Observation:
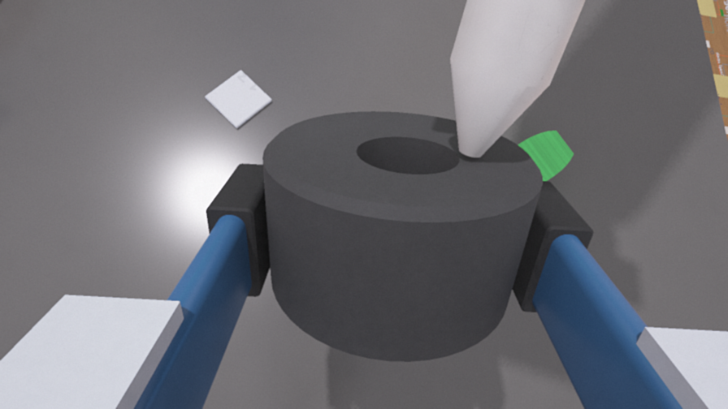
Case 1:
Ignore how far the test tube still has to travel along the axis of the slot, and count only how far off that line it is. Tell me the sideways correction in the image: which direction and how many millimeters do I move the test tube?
Left, 12.7 mm
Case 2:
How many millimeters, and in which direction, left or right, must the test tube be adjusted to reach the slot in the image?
12.7 mm, left
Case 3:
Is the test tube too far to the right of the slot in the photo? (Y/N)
Y
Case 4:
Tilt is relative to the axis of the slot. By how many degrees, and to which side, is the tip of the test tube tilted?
8° to the left
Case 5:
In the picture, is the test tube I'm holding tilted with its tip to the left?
Yes
